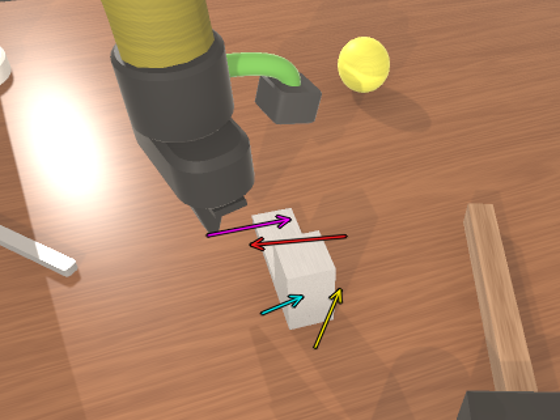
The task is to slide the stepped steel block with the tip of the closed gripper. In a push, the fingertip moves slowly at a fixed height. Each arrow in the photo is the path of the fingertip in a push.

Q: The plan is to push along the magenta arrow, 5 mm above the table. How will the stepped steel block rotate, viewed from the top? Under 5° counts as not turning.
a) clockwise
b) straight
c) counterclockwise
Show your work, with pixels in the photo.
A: The push goes from (208, 235) to (288, 219).
In the photo, it goes mostly right.
The center of mass is at (298, 271). Projected to the push's height, it's at (298, 286).
The push's line passes above the center of mass.
Pushing right, above the center of mass, turns it clockwise.
Answer: a
